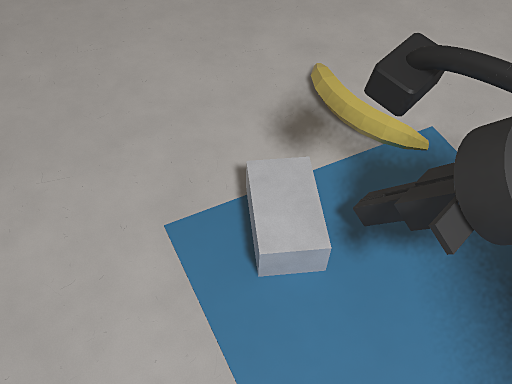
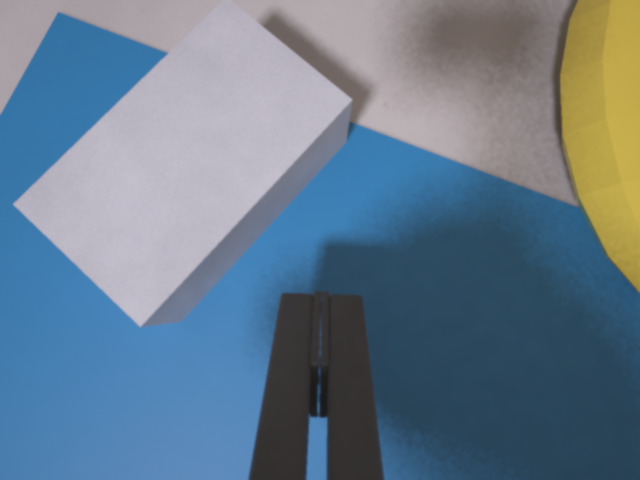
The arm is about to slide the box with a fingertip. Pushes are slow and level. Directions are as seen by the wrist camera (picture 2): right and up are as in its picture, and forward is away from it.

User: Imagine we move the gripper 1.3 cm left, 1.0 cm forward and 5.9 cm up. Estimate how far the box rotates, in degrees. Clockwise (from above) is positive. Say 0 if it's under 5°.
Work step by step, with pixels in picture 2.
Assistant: The push goes from (321, 316) to (281, 128).
In picture 2, it goes mostly up.
The center of mass is at (202, 169). Projected to the push's height, it's at (191, 156).
The push's line passes right of the center of mass.
Pushing up, right of the center of mass, turns it counterclockwise.
Answer: -25

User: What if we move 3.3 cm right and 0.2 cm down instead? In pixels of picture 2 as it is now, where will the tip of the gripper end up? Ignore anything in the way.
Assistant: (428, 322)
